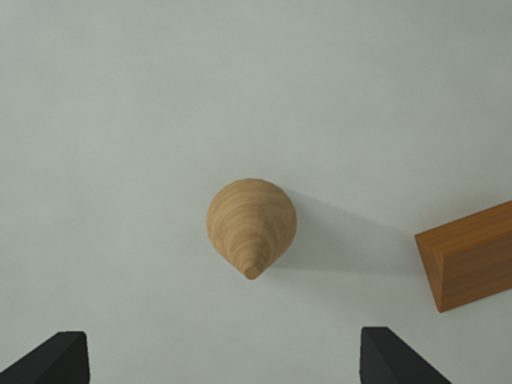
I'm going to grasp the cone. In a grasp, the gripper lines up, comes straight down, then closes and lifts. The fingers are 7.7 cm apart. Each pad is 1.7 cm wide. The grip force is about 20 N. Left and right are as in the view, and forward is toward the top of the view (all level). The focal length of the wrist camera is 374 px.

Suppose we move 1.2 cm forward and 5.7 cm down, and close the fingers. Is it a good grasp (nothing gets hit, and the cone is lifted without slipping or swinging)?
Yes

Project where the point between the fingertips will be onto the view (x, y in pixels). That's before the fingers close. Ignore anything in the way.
(234, 248)

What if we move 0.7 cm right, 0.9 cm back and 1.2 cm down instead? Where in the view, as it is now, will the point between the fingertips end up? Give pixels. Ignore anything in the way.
(249, 355)

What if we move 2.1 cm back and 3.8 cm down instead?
(231, 345)
